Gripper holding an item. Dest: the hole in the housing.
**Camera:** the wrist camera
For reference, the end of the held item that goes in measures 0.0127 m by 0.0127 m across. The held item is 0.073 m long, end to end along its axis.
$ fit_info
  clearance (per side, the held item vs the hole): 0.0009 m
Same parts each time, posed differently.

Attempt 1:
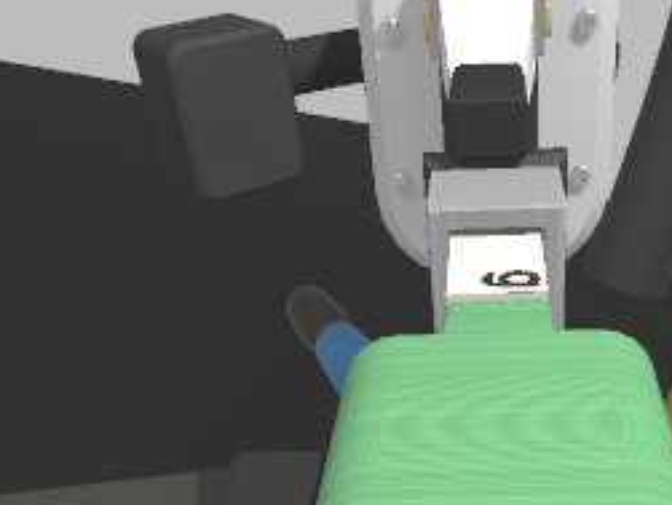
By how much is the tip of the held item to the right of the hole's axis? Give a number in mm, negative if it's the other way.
-0.2
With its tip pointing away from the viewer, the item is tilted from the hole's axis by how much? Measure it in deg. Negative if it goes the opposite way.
0
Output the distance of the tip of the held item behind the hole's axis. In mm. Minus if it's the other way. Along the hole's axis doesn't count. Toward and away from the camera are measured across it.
-3.3

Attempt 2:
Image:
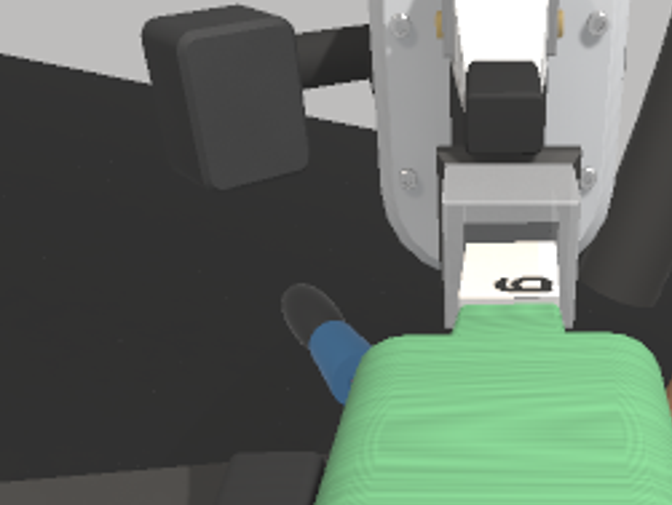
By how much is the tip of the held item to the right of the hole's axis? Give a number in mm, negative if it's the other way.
0.1
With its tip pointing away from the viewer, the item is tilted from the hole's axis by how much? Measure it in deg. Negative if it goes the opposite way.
1
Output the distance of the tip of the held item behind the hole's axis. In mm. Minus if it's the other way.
-1.6

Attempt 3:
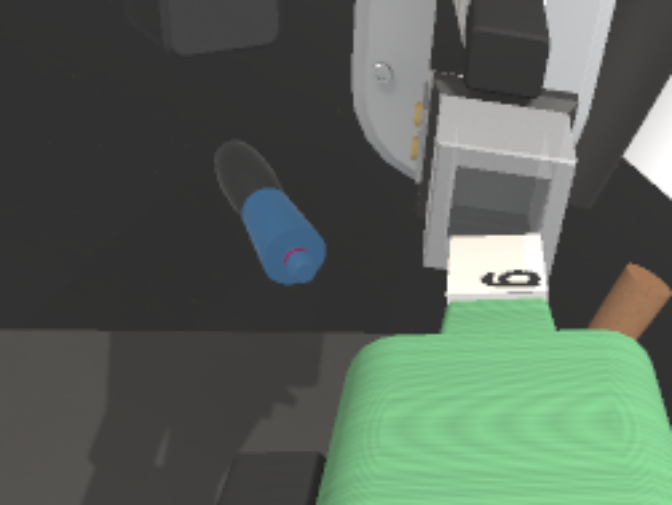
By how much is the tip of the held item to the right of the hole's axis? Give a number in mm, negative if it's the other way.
-0.2
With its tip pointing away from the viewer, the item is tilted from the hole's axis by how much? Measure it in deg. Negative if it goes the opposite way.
7
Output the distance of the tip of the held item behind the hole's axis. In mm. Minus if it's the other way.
1.7

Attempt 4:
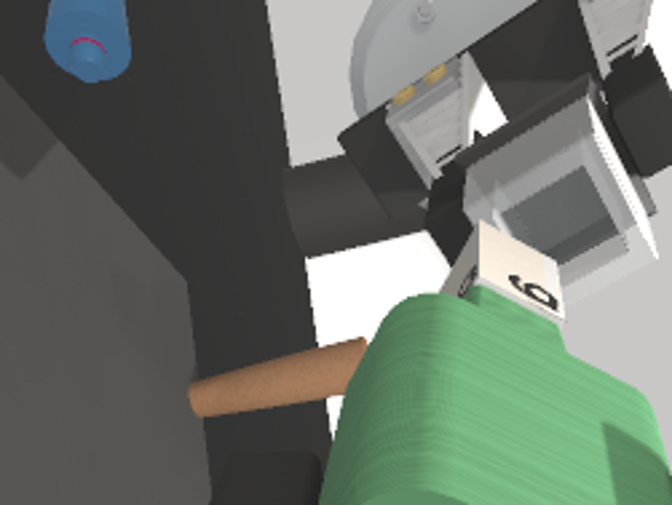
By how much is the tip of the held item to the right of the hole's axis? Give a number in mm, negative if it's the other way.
-9.6
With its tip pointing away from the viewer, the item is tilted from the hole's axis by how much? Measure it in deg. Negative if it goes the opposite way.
1
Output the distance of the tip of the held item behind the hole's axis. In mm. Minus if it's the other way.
4.8

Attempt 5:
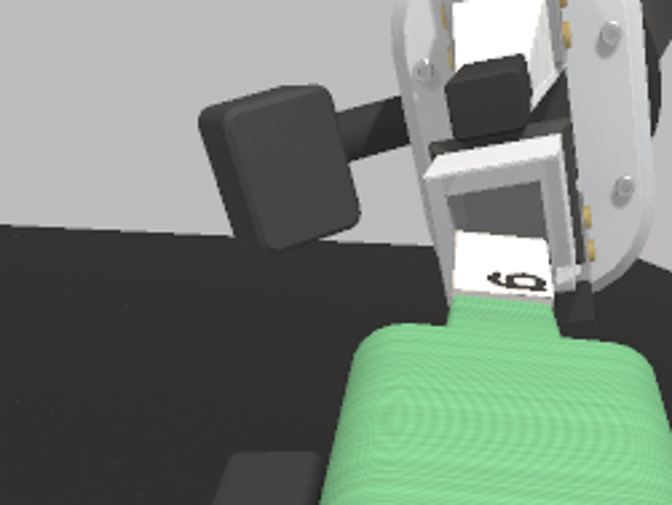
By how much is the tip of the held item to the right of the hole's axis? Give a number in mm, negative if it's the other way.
1.0
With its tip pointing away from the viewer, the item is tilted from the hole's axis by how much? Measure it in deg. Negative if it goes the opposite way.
-5
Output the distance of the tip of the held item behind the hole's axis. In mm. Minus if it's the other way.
2.3

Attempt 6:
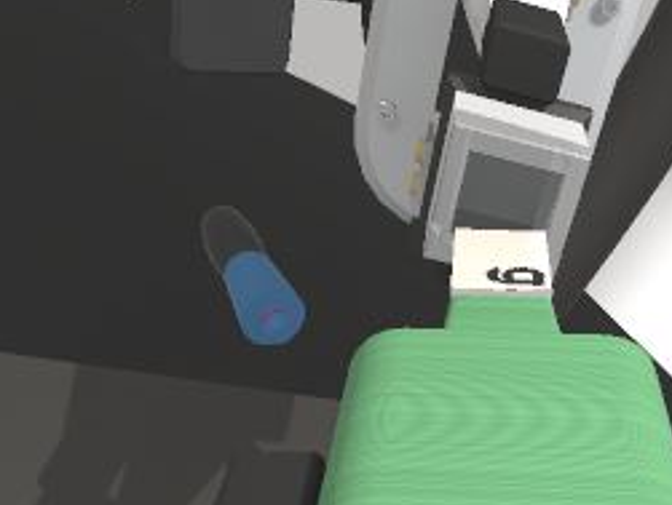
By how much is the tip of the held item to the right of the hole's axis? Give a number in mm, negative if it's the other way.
-1.3
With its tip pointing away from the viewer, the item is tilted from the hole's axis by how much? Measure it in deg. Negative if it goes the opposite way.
-1
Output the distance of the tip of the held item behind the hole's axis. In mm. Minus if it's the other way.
5.1

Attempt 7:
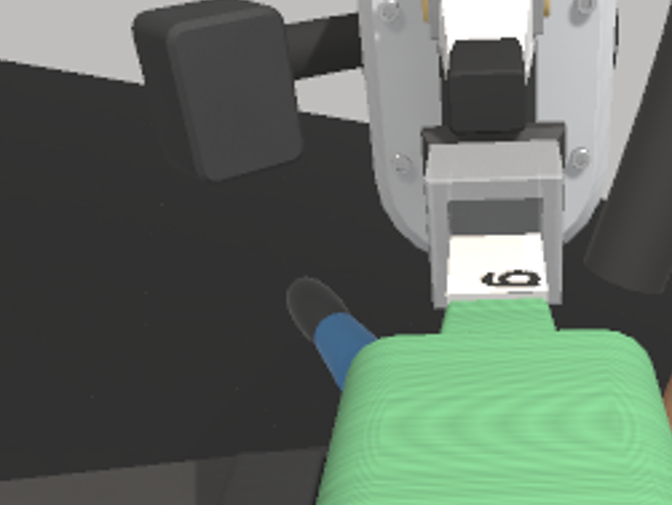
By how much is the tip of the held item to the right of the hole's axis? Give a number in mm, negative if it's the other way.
0.0
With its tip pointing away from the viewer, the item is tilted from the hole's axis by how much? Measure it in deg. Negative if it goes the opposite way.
0
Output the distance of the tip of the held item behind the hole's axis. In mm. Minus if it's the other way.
0.0

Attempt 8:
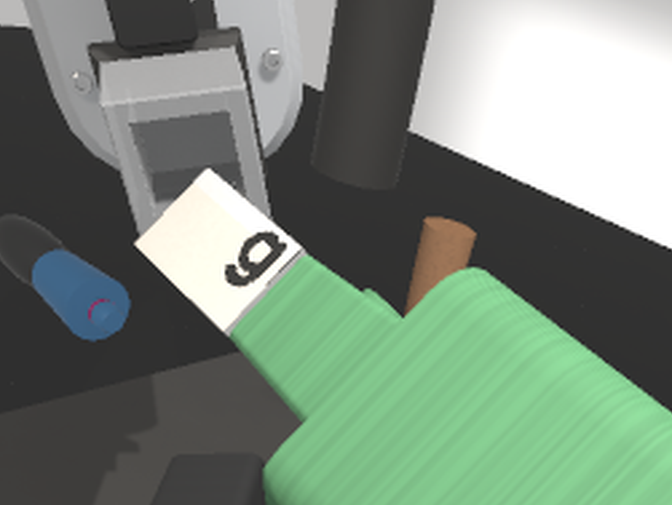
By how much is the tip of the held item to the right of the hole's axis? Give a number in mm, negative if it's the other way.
-0.4
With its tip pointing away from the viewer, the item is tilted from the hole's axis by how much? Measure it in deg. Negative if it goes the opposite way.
-8
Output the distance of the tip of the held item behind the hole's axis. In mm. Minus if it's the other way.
-4.4
